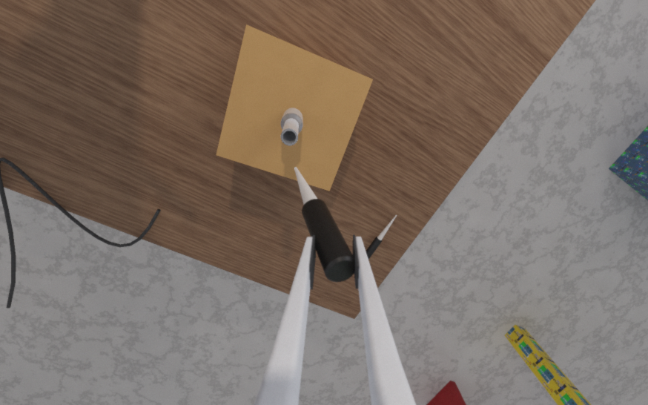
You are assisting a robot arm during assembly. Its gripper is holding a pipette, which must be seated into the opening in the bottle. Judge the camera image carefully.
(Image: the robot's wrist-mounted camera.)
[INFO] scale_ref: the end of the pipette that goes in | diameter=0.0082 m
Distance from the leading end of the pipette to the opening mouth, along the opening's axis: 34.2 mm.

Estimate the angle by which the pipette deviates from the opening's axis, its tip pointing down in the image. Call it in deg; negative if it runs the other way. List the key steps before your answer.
Tip at x=295, y=168
50 mm back along its center line: x=314, y=211
If it were straight, that would be at x=293, y=200
The difference has a component of 12.4 px down in the image
At about 1.99 px/mm, that's 12.4 / 1.99 = 6.2 mm
Its tail end leans asin(6.2 / 50) = 7° that way, so its tip points up in the image
=> -7
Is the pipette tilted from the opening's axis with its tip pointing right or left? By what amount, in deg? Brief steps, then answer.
Tip at x=295, y=168
50 mm back along its center line: x=314, y=211
If it were straight, that would be at x=293, y=200
The difference has a component of 20.7 px right
At about 2.2 px/mm, that's 20.7 / 2.2 = 9.4 mm
Its tail end leans asin(9.4 / 50) = 11° that way, so its tip points left
=> Left, 11°
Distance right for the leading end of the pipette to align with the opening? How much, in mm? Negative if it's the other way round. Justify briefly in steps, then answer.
Tip at x=295, y=168, opening at x=289, y=137
Gap along the axis ≈ 34.2 mm
Pushed straight in, it lands at x=296, y=154
Its miss has a component of 6.0 px right
Scale that way ≈ 1.45 px/mm
Offset = 6.0 / 1.45 = 4.1 mm
=> -4.1
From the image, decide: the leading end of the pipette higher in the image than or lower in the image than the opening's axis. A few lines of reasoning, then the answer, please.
Tip at x=295, y=168, opening at x=289, y=137
Gap along the axis ≈ 34.2 mm
Pushed straight in, it lands at x=296, y=154
Its miss has a component of 17.0 px down in the image
Scale that way ≈ 1.43 px/mm
Offset = 17.0 / 1.43 = 11.9 mm
=> Lower
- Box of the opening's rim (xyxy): [282, 130, 295, 143]
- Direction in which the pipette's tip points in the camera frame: [-0.30, -0.50, 0.81]
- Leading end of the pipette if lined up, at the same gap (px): x=287, y=148
